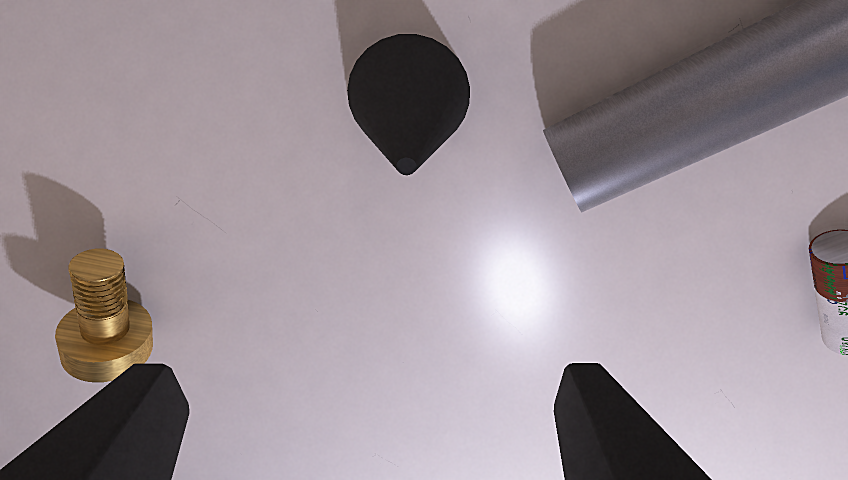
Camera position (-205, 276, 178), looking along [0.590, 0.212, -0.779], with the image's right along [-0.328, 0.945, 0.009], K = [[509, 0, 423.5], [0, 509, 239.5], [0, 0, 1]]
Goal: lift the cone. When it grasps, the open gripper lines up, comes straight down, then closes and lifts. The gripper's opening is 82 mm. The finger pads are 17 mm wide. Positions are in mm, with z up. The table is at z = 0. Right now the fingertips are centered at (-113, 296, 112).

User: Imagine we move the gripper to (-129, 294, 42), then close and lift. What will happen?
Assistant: It's held firmly, and lifts cleanly.

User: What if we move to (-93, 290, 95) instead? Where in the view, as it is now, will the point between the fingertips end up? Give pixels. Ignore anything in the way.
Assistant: (334, 370)

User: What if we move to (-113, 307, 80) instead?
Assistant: (416, 293)
